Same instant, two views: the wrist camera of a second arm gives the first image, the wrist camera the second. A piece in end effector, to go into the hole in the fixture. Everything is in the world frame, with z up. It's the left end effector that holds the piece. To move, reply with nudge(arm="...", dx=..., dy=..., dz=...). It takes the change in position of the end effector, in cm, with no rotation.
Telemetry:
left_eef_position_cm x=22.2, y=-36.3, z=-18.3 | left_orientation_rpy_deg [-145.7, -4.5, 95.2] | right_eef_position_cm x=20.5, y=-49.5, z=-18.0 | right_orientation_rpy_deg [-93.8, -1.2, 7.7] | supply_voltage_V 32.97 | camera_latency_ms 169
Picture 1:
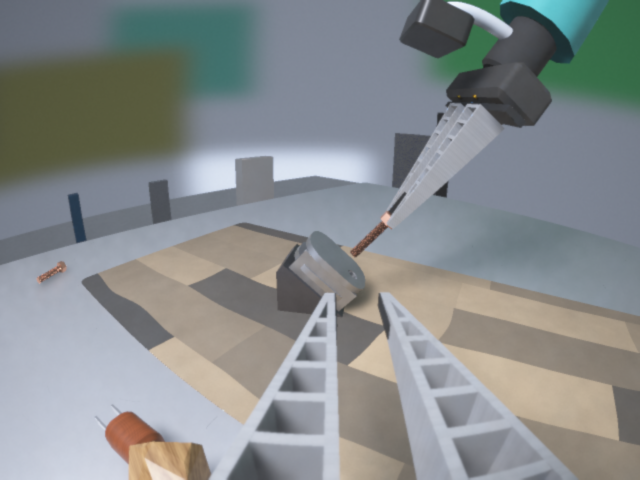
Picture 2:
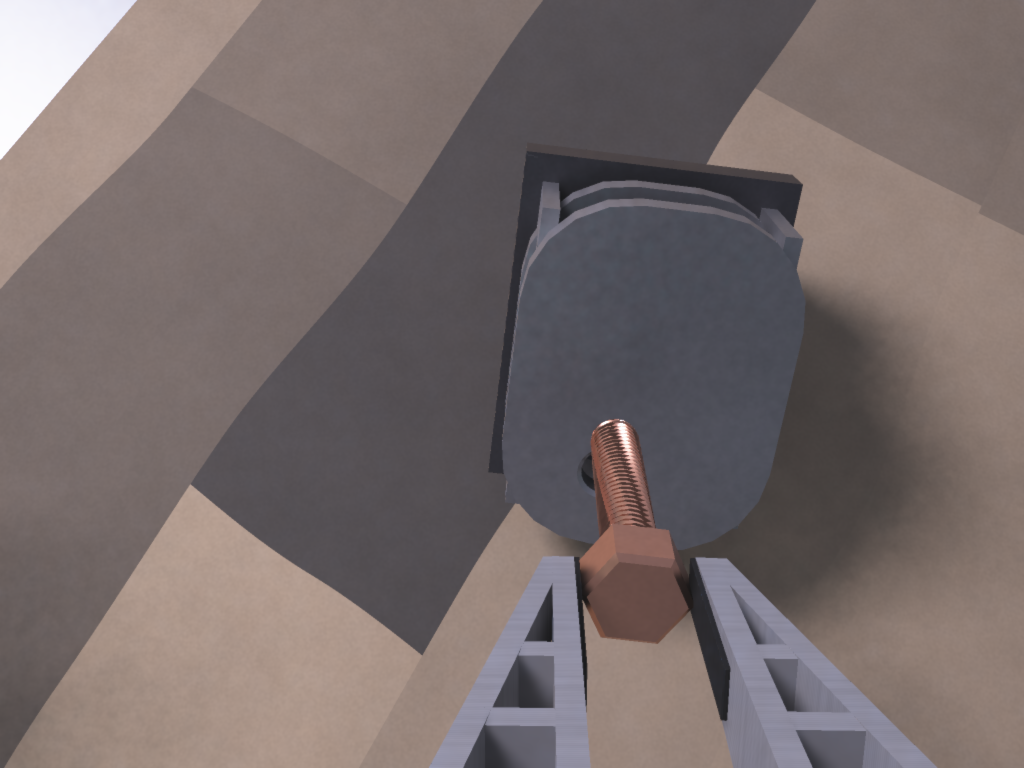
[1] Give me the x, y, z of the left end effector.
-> x=22.2, y=-36.3, z=-18.3
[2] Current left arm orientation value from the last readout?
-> [-145.7, -4.5, 95.2]
